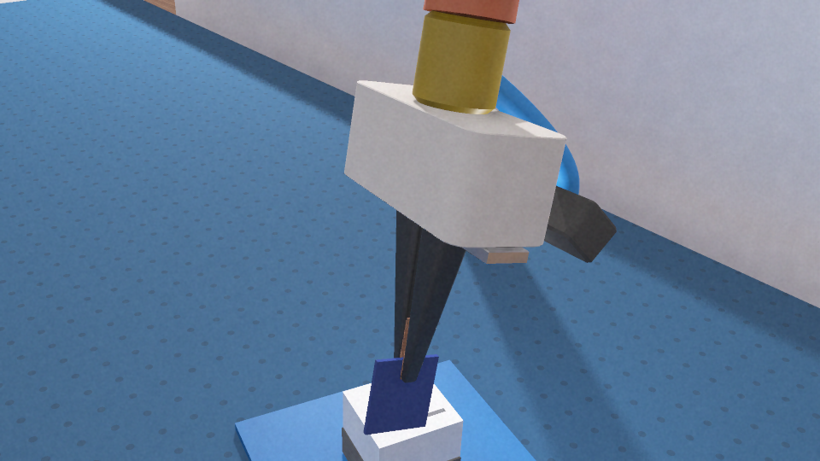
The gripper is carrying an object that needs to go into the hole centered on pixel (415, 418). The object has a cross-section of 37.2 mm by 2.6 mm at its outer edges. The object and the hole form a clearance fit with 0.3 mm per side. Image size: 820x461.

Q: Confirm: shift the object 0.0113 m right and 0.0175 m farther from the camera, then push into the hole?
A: Not yet. Swing the object's upper end 7° left and 12° closer to the camera, pivoting on its lower end. Then make that move, and push it straight in.
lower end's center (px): (394, 429)
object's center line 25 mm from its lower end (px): (402, 388)
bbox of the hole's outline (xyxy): [384, 407, 446, 430]
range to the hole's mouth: 46.9 cm
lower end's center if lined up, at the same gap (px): (416, 408)
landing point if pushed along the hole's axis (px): (394, 440)
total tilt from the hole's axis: 14°
